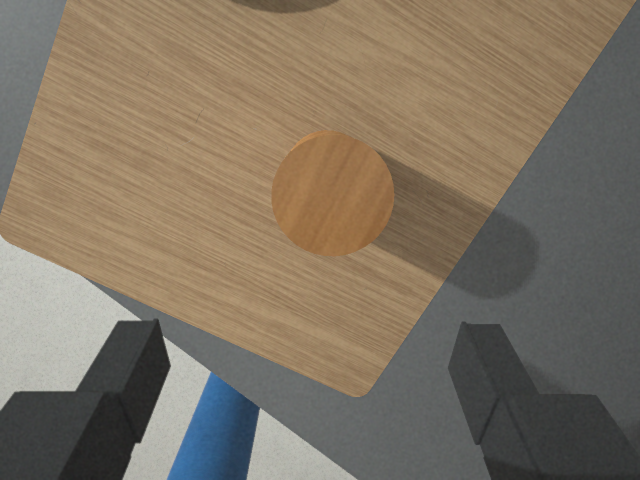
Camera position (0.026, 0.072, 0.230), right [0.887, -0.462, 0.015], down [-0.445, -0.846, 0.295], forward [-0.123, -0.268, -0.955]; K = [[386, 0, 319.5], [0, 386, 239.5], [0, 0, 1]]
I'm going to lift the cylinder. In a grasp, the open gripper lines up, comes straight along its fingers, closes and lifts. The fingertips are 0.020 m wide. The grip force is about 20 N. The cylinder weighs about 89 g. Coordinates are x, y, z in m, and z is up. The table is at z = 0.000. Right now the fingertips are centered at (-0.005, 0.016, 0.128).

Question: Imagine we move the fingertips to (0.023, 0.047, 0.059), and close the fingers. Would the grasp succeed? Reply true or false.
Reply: true

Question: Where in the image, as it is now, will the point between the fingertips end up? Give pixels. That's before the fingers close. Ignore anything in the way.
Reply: (334, 177)

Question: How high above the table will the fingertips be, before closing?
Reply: 0.059 m

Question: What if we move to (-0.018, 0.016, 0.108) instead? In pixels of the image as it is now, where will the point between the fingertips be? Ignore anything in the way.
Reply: (278, 327)

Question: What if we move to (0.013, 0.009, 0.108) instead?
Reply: (364, 304)

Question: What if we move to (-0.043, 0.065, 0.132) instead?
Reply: (101, 267)

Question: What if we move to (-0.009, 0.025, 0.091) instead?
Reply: (290, 276)

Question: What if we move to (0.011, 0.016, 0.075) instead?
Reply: (344, 260)

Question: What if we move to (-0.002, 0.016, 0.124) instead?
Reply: (319, 330)

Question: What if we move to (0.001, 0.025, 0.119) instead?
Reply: (313, 298)

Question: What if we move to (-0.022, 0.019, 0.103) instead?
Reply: (265, 318)
